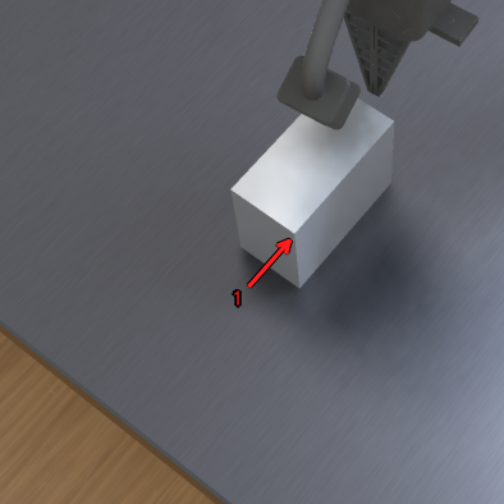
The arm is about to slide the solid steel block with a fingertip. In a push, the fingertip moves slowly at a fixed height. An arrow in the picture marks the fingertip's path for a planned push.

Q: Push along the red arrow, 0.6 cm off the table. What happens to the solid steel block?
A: It slides along with almost no turn.
